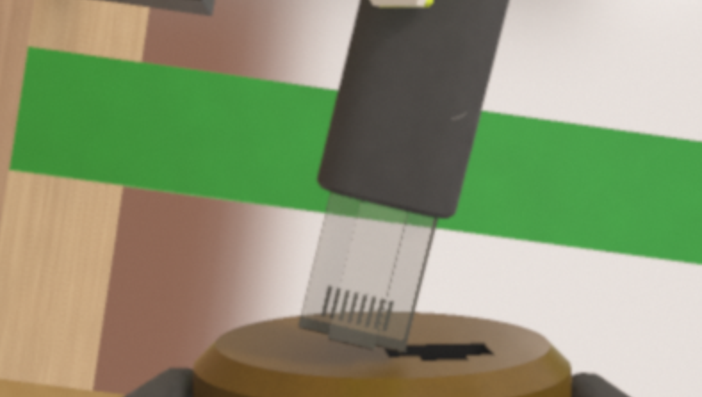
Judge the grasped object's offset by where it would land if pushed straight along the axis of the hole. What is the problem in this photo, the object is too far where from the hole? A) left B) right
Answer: A
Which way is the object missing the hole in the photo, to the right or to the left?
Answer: It's missing it to the left.
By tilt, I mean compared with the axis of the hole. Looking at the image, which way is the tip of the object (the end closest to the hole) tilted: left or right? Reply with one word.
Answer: left
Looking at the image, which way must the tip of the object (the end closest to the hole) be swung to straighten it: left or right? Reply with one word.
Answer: right
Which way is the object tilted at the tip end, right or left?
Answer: Left
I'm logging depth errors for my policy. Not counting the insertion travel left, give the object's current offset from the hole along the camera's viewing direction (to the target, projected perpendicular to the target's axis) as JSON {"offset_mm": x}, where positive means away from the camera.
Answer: {"offset_mm": -4.2}
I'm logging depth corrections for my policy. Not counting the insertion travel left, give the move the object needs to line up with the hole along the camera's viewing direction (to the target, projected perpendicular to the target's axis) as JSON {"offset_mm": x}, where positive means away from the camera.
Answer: {"offset_mm": 4.2}
